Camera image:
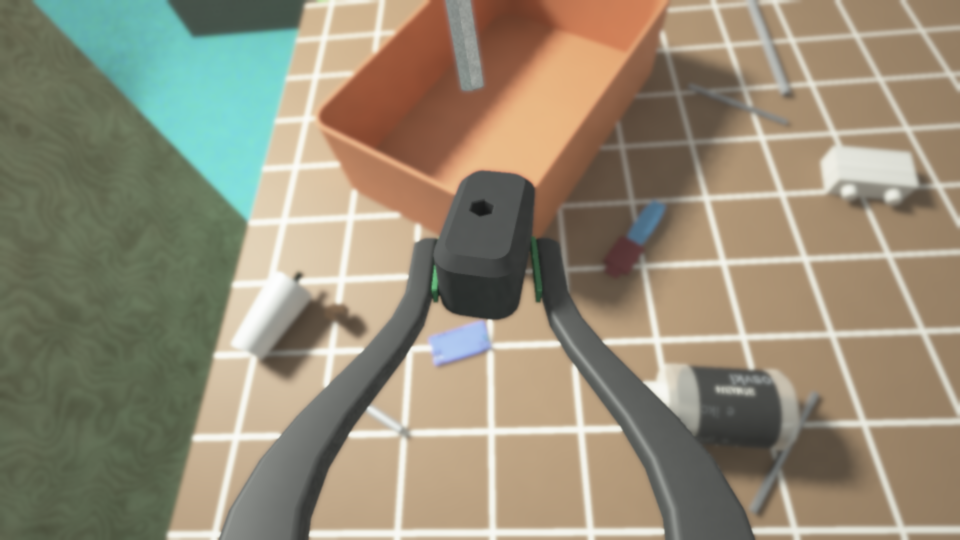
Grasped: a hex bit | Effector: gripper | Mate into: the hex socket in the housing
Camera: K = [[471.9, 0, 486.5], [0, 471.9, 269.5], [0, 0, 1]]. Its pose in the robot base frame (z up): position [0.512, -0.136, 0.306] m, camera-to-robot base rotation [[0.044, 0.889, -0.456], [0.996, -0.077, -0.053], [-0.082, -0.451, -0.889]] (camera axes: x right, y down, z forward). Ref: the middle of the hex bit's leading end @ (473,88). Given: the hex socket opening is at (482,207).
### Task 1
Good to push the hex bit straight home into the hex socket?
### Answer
Not yet. Swing the hex bit's tail end 7 degrees right and 15 degrees to the near side, pivoting on its tip. Roll it 13 degrees clockwise, as seen from its tail end. Move the hex bit 0.8 mm right and 3.6 mm to the near side. Then guide it straight in.

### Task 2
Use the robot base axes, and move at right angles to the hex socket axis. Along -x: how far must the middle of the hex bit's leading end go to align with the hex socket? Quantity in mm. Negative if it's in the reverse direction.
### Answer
-3.5

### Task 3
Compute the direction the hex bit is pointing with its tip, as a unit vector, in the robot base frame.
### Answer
[0.50, 0.07, -0.86]

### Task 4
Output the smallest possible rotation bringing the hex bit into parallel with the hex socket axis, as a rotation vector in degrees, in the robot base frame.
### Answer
[-7, 15, -3]

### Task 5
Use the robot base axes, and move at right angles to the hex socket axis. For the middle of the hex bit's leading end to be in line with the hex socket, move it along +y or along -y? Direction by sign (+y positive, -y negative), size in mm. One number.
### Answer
0.8

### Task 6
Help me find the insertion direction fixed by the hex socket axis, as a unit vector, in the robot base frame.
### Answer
[0.26, -0.07, -0.96]

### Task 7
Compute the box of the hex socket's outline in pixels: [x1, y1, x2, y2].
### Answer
[470, 199, 493, 215]

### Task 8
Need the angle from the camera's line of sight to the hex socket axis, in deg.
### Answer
49 degrees

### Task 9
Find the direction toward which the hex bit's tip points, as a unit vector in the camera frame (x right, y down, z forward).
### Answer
[0.16, 0.83, 0.54]

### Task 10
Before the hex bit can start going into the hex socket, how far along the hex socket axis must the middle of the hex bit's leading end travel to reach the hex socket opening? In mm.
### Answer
23.9 mm

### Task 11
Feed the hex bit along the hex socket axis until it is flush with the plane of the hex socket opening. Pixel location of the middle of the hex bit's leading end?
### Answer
(478,196)
